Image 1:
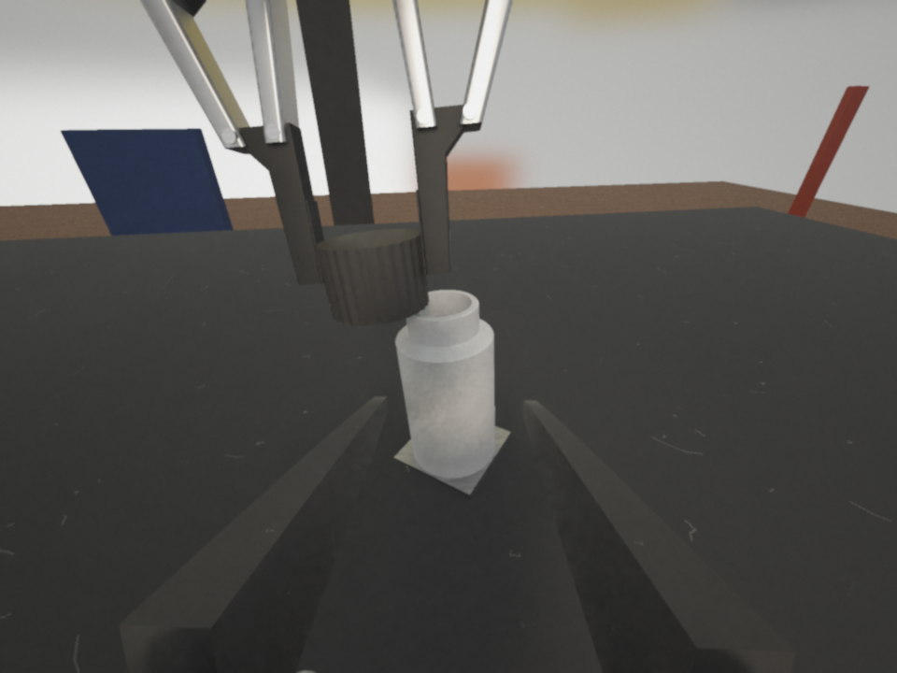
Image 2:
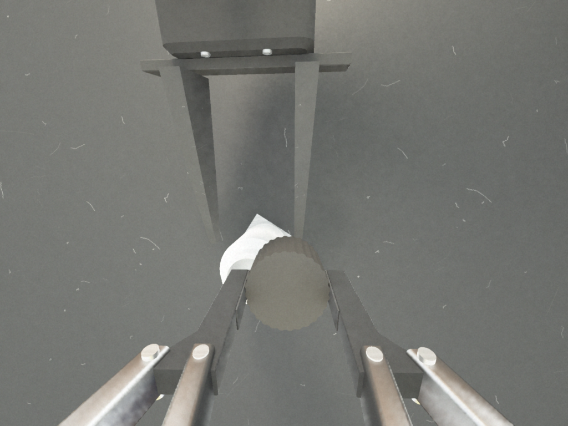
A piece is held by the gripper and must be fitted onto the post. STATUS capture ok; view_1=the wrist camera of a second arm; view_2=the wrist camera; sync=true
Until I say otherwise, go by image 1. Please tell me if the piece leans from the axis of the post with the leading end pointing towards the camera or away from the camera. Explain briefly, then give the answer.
If it were straight, the piece would be seen about 67° from end-on
It's seen about 71° from end-on
Its rear end leans 71 - 67 = 4° away from the camera, so its leading end points towards the camera
Answer: towards
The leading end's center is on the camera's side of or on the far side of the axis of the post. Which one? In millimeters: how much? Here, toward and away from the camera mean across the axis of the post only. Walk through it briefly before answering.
Image 1: leading end at (381, 306), post at (441, 303)
Image 2: leading end at (287, 268), post at (247, 279)
Let g be the gap along the axis, d the offset away from image 1's camera, and s the offset to the right in image 1
s ≈ -25.2 mm
In image 1 it looks 0.9 mm out along the axis: 0.92 g + 0.4 d + 0.04 s = 0.9
In image 2 it looks 17.7 mm across the axis (right is positive): 0.57 d - 0.82 s = 17.7
Solving: g = 4.3 mm, d = -5.2 mm
Answer: 5.2 mm to the camera's side
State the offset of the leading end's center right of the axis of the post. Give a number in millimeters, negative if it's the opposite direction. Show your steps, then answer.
Leading end at (381, 306), post at (441, 303)
Gap along the axis ≈ 4.3 mm
Pushed straight on, it lands at (383, 315)
Its miss has a component of 59.6 px left
Scale that way ≈ 2.36 px/mm
Offset = 59.6 / 2.36 = 25.3 mm
Answer: -25.3
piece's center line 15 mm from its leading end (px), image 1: (375, 270)
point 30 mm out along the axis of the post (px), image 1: (435, 233)
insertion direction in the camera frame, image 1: [0.07, 0.87, 0.48]
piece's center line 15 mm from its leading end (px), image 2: (287, 280)
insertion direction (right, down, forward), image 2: [0.03, -0.09, 1.00]
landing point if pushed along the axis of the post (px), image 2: (287, 265)
